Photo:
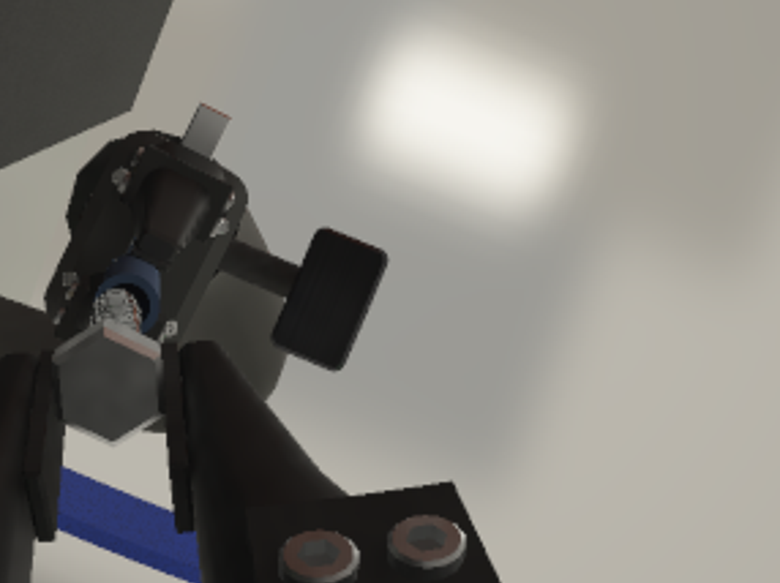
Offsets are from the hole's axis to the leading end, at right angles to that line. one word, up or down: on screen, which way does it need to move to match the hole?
down
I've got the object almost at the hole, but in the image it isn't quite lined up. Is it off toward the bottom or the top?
top
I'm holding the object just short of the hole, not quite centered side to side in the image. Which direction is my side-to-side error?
Leftward.
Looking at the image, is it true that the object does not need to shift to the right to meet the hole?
No
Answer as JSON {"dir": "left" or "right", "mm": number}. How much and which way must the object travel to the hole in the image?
{"dir": "right", "mm": 1}
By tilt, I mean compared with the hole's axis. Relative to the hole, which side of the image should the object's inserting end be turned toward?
Right
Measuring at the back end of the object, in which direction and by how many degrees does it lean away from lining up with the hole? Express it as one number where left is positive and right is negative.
-2°
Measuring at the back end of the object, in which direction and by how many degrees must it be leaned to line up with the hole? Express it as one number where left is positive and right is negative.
+2°
